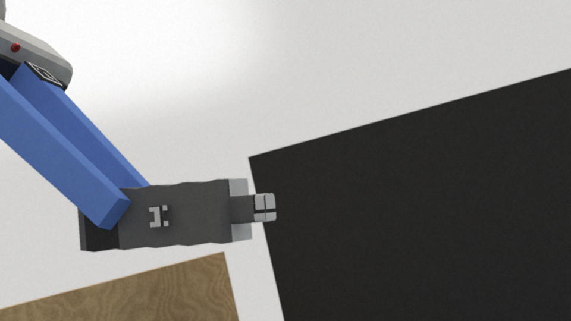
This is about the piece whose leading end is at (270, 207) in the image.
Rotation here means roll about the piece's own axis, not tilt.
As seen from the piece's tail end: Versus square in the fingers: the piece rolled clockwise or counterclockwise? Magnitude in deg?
Clockwise, 11°
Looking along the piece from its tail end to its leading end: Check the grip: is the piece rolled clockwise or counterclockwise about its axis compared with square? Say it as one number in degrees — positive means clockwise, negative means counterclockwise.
11
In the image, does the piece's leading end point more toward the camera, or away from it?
Toward
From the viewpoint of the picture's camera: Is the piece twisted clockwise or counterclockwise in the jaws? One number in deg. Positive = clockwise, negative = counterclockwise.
-11
